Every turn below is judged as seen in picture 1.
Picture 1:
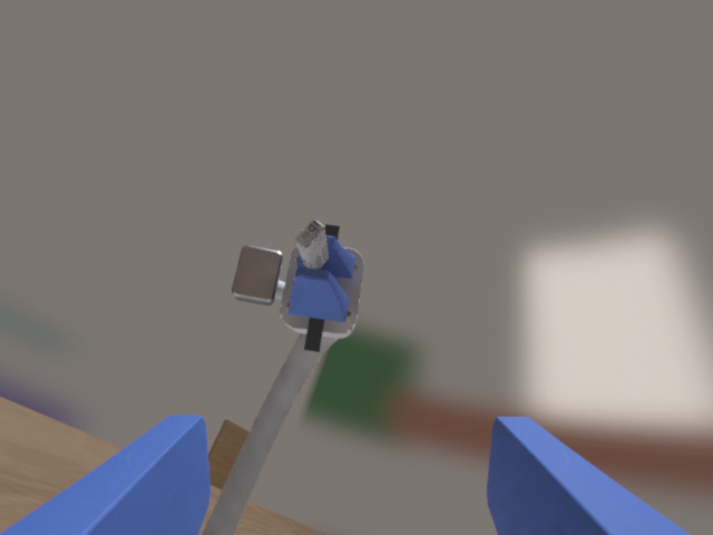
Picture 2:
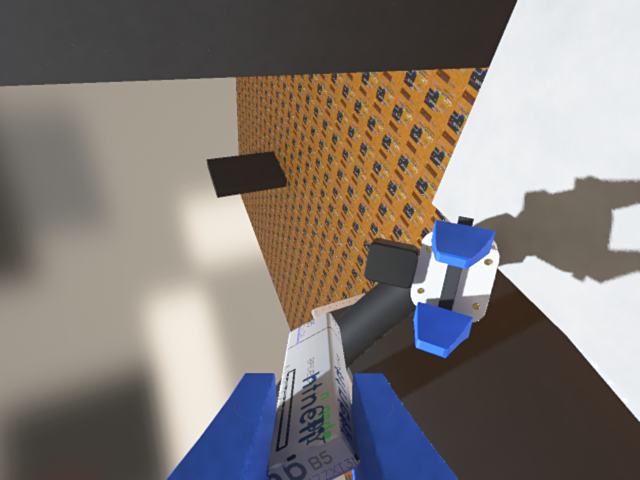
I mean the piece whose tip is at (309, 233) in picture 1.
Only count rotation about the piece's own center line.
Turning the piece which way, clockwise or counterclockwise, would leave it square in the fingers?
counterclockwise
